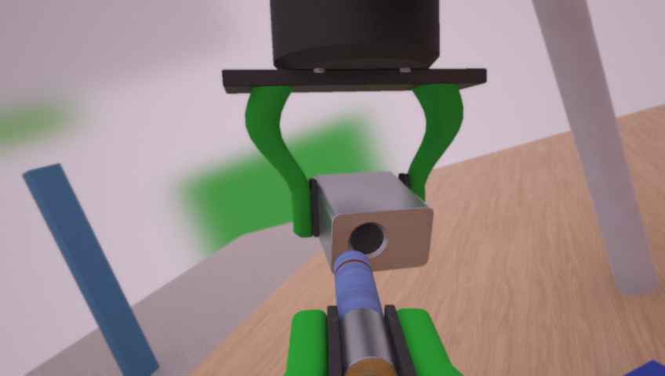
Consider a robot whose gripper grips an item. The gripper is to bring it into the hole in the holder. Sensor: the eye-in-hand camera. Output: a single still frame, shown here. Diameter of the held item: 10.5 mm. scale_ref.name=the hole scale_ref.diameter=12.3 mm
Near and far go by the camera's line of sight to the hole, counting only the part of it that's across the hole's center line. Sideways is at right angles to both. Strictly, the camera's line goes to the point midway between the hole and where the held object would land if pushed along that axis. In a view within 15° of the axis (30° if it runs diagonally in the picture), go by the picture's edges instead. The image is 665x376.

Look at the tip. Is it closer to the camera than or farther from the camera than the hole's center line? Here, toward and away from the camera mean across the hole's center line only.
Closer
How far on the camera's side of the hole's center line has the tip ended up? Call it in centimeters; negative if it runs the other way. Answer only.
1.10
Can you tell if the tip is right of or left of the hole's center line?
Left
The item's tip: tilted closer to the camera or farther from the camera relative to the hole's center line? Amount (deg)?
9° farther
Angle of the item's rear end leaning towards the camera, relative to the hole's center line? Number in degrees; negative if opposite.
9
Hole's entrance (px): x=368, y=240
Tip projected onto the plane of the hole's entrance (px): x=334, y=228
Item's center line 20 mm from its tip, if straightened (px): x=373, y=311
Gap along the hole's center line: 2.45 cm
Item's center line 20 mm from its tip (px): x=358, y=306
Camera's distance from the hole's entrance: 14.2 cm
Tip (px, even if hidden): x=352, y=266
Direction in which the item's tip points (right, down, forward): [-0.03, -0.28, 0.96]
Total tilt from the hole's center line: 11°
